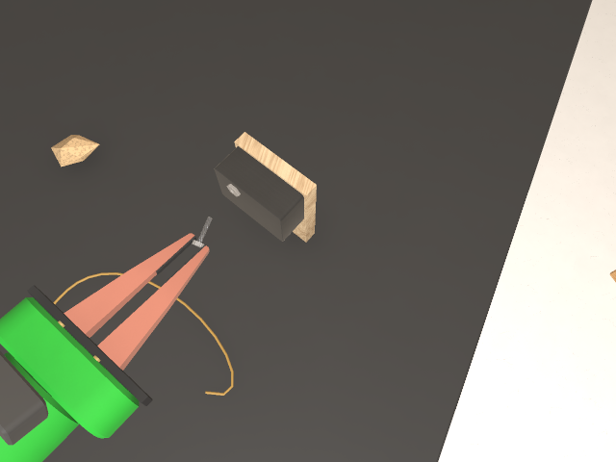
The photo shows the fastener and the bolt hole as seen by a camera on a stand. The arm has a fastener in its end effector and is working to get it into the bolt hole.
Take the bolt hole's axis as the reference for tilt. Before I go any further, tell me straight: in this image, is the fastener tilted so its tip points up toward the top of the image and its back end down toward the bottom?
Yes
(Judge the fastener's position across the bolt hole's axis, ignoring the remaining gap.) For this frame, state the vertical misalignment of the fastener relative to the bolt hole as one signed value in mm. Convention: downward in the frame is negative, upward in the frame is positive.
-2.4 mm
